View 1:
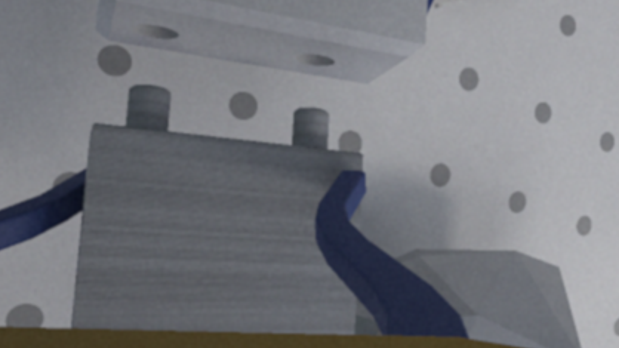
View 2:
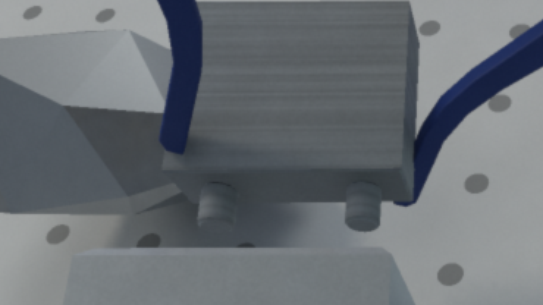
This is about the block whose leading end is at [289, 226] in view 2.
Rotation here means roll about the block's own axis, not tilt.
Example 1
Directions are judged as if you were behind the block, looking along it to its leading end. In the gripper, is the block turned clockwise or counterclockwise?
Clockwise
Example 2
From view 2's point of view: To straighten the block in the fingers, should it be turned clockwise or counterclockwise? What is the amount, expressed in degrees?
30.4° clockwise
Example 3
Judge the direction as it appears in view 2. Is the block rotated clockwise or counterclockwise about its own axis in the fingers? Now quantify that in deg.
30.4° counterclockwise
